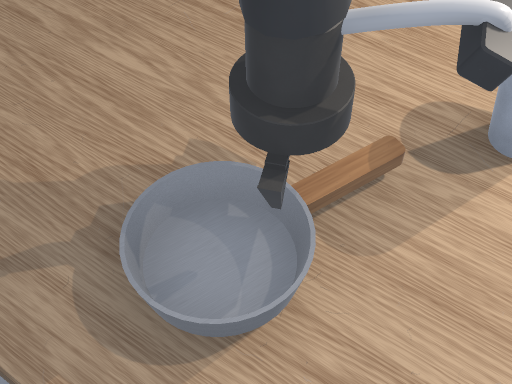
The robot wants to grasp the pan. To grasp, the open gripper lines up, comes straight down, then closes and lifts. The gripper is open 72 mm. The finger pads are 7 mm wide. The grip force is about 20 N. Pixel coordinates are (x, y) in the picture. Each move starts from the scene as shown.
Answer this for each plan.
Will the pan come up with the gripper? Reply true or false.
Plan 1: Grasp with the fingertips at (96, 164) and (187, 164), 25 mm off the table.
false
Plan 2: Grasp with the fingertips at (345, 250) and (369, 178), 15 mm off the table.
false
